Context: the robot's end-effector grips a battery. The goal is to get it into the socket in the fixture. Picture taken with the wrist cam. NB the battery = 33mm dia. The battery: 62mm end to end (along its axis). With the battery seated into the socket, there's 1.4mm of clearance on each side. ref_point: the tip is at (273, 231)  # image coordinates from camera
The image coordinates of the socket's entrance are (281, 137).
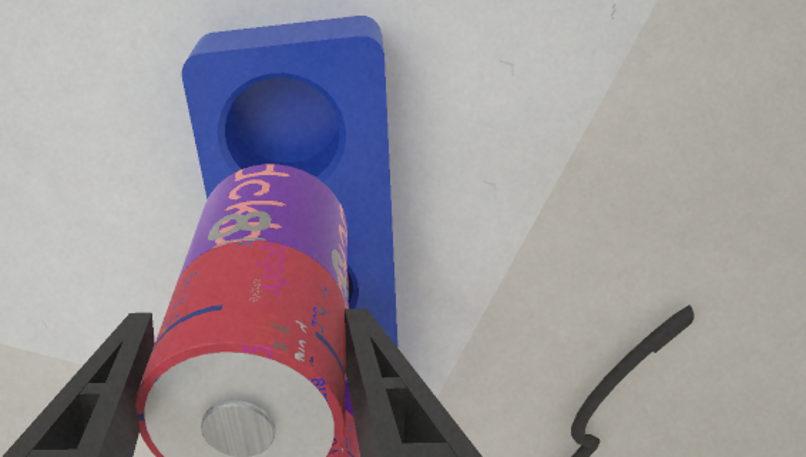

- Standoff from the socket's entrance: 67.9 mm
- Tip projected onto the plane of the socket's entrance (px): (294, 119)
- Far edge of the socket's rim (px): (271, 188)
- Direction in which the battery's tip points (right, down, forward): [0.09, -0.57, 0.82]

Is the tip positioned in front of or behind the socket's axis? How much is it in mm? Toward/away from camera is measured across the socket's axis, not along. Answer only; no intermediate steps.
6.4 mm in front

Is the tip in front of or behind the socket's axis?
In front

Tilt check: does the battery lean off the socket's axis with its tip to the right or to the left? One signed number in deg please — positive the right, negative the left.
0
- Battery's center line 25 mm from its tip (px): (262, 294)
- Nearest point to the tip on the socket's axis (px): (257, 252)
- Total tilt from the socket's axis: 0 degrees
